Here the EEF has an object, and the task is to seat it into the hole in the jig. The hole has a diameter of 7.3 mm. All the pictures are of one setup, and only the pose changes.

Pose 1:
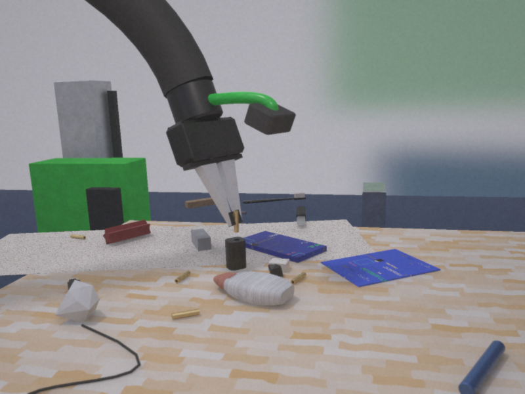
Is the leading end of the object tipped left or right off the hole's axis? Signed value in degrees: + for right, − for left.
0
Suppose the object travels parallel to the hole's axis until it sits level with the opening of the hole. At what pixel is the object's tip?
[236, 239]
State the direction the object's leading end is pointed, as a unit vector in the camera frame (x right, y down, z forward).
[0.03, 0.98, 0.21]
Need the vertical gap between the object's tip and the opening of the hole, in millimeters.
10 mm

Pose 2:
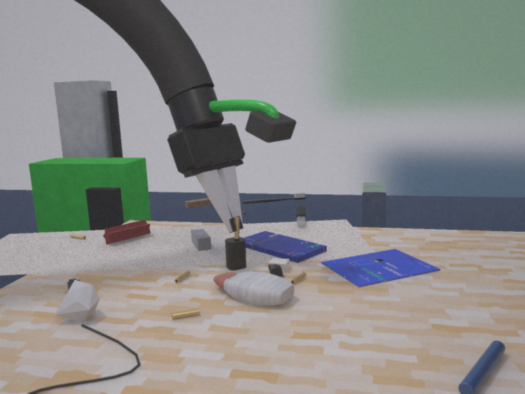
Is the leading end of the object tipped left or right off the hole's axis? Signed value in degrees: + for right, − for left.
-3
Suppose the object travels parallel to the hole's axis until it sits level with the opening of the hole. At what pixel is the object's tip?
[236, 239]
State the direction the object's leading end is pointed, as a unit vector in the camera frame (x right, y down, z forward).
[-0.02, 0.99, 0.12]
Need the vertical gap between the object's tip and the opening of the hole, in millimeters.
2 mm

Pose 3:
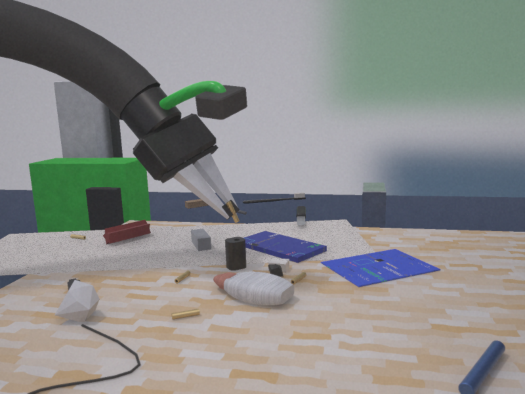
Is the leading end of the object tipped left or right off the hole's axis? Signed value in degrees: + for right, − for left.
21
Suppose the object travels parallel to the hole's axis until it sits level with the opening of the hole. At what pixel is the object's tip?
[237, 240]
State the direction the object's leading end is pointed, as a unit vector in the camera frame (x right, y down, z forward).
[0.39, 0.89, 0.25]
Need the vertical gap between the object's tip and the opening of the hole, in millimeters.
25 mm

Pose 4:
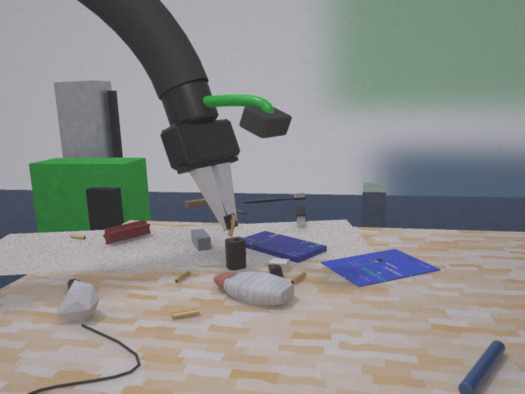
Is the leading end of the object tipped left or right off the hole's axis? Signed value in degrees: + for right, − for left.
-14
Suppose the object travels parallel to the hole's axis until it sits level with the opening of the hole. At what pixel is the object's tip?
[230, 242]
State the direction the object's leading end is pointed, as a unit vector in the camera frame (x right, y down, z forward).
[-0.21, 0.95, 0.22]
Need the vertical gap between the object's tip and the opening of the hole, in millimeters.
8 mm
